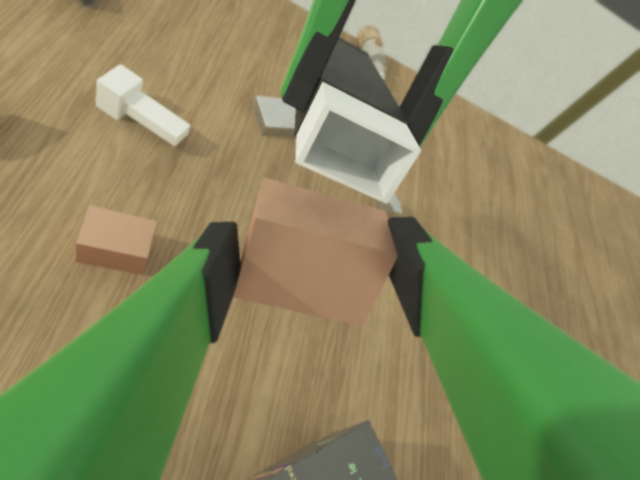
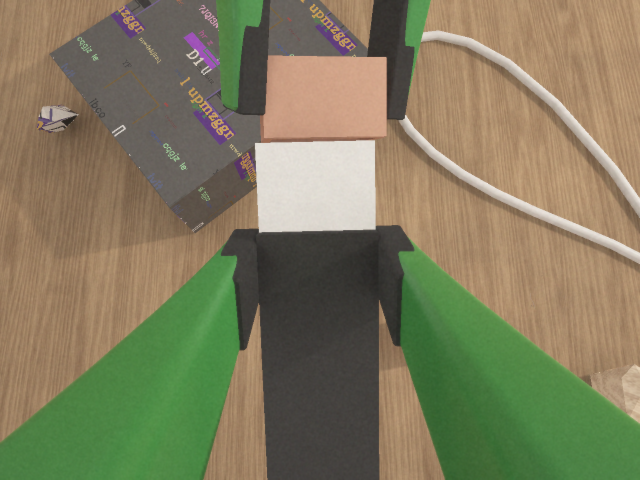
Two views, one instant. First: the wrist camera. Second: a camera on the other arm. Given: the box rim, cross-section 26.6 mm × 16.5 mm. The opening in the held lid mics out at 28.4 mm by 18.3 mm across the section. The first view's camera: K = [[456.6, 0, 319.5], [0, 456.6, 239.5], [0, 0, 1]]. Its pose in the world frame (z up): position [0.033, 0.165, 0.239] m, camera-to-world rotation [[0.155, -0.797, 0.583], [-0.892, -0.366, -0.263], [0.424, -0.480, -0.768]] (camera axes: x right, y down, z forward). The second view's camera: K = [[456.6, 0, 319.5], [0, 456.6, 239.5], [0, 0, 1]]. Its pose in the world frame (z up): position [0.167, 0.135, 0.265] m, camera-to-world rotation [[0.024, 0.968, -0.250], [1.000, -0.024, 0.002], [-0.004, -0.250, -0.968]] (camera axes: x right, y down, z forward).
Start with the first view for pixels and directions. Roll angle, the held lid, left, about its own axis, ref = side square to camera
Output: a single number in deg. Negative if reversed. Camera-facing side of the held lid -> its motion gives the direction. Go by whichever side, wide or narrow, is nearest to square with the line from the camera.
-19
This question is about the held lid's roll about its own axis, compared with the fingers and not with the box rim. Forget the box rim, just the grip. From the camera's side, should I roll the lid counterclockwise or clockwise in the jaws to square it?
counterclockwise
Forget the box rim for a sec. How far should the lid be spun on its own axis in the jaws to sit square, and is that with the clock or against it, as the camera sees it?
19 degrees against the clock
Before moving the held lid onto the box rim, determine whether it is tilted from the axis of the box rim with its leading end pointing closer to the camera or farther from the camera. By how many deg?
0°
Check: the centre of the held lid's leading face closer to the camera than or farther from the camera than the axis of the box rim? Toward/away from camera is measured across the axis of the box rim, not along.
farther
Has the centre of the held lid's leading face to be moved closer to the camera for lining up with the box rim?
yes
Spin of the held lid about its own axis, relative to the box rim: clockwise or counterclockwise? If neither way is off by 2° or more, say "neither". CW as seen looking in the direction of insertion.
counterclockwise
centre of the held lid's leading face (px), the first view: (312, 230)
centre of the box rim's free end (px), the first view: (358, 156)
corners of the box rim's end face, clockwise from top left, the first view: (325, 103), (421, 150), (386, 203), (295, 162)
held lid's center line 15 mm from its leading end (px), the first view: (313, 262)
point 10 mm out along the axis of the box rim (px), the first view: (362, 173)
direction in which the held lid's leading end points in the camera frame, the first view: [-0.03, -0.54, 0.84]
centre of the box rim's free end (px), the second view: (315, 143)
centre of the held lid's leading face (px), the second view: (319, 140)
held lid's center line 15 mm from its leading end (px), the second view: (318, 86)
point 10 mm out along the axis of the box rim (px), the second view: (314, 100)
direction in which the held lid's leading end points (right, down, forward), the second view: [0.02, 0.99, 0.16]
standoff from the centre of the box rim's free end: 2 mm
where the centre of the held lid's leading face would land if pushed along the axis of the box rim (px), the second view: (319, 147)
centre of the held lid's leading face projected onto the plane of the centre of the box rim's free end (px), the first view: (312, 226)
